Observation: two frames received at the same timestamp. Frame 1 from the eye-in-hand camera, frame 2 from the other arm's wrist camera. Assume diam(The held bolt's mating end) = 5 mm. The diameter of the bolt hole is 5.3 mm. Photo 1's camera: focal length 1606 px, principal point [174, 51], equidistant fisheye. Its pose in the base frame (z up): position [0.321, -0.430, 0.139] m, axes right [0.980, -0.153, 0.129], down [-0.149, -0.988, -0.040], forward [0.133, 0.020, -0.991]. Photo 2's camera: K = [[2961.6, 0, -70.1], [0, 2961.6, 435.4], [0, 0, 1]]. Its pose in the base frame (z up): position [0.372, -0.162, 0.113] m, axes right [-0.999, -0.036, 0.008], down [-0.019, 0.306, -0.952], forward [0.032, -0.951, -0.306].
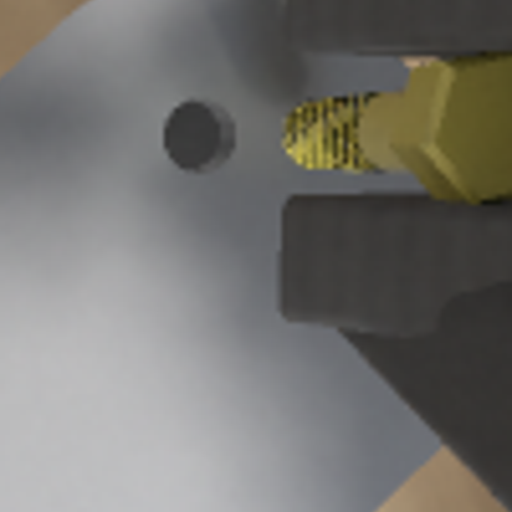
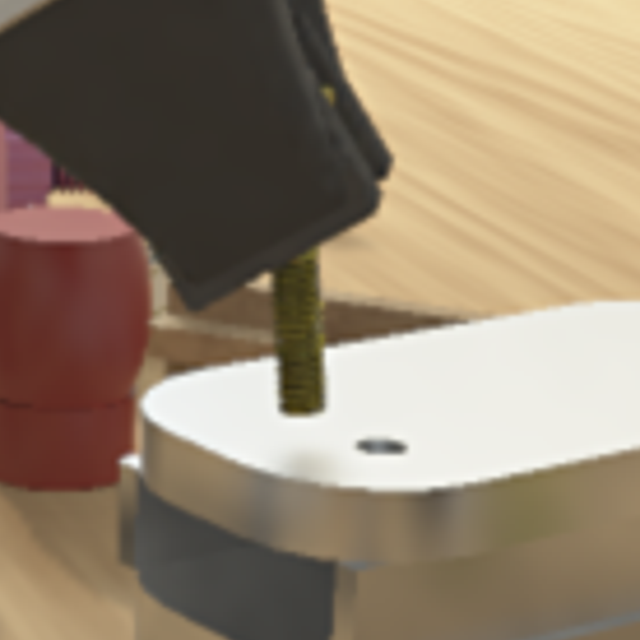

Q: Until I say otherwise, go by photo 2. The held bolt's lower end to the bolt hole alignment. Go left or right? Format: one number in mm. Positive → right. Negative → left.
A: 7.7

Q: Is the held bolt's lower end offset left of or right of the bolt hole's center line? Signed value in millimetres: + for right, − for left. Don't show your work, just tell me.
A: -7.7

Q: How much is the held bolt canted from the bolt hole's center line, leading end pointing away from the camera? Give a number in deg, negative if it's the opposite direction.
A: 1.1

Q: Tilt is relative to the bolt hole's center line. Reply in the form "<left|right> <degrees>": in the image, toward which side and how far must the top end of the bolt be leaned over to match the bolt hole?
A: right 5.7

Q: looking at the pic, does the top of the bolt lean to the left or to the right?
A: left
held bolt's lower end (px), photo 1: [315, 134]
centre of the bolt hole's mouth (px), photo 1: [200, 136]
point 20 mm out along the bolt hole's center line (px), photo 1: [249, 140]
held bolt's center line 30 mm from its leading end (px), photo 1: [492, 127]
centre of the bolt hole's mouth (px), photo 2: [381, 446]
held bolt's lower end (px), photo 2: [302, 410]
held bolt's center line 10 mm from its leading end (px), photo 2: [296, 310]
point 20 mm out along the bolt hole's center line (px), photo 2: [393, 244]
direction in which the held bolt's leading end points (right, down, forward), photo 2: [0.09, 0.95, 0.31]
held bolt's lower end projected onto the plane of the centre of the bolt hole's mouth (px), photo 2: [301, 441]
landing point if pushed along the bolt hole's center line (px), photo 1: [305, 134]

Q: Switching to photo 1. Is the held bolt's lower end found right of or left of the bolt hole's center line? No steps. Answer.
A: right

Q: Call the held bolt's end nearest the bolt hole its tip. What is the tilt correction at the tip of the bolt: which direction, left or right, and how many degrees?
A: Right, 5.7°

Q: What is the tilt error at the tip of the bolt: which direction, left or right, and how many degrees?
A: Left, 5.7°

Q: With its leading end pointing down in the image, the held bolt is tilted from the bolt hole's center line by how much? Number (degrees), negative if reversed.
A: 1.3
